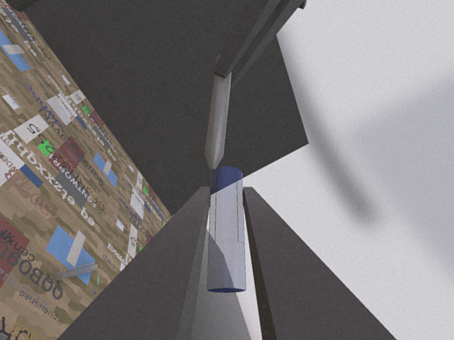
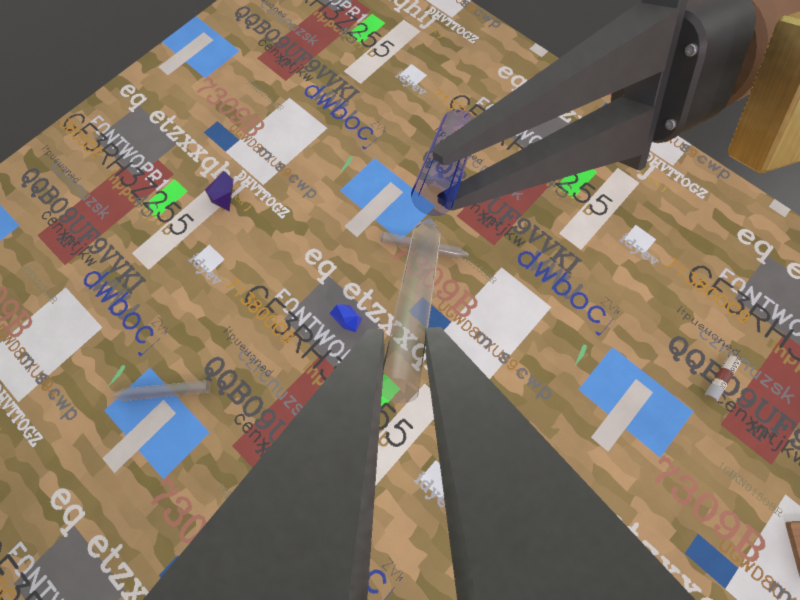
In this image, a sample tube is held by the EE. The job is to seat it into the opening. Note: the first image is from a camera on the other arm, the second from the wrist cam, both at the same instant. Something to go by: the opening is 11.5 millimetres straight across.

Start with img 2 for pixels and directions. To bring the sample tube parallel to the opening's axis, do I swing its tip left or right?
Right

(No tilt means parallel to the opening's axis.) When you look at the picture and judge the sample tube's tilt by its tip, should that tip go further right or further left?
The tip should go further right.

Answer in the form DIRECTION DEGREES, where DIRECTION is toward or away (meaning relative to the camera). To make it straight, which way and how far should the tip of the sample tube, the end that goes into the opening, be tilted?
toward 7

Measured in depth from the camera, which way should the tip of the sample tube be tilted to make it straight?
Toward the camera

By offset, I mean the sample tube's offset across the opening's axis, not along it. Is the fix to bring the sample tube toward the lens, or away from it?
Toward the lens, 8.1 mm.

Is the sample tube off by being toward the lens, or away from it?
Away from the lens, 8.1 mm.
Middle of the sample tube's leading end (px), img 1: (212, 169)
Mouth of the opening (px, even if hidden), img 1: (226, 174)
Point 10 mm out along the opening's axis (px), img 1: (226, 159)
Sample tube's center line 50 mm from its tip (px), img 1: (220, 99)
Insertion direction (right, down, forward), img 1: [0.00, 0.85, -0.52]
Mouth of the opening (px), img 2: (432, 198)
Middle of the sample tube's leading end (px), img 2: (429, 221)
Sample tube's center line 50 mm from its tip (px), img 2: (414, 304)
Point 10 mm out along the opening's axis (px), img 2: (426, 213)
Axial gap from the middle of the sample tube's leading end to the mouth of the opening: 4.2 mm
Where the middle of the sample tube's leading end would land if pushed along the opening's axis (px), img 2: (431, 215)
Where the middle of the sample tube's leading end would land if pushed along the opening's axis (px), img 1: (211, 175)

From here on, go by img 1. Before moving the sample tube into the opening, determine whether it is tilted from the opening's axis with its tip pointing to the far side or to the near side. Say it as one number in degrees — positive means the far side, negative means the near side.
8

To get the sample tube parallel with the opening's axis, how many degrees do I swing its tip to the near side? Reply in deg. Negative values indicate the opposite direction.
8
